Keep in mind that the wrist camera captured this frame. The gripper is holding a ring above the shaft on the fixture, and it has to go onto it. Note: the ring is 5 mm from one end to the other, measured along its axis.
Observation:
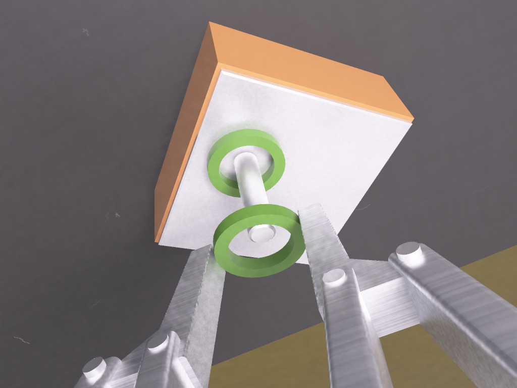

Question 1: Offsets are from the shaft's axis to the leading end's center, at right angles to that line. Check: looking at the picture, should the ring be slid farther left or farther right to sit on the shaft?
Farther right
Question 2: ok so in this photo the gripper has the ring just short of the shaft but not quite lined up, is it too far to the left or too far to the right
too far to the left
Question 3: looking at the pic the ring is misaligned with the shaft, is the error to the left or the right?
to the left
